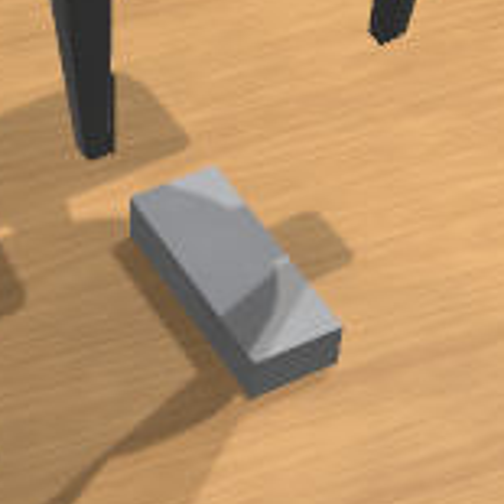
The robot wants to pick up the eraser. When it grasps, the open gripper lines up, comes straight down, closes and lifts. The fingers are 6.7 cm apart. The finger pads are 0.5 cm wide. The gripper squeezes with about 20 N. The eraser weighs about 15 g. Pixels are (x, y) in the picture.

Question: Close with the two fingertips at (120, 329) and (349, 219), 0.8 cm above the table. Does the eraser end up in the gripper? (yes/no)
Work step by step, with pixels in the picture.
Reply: Way in: clear.
The fingers overlap it by 0.5 cm from their tips.
Width at the pads: 2.3 cm
Once gripped, the pads press on it head-on.
Weight: about 15 g
Center of mass: (232, 279), 0.0 cm horizontally from the middle of where it's gripped
The pads can hold that.
Answer: yes
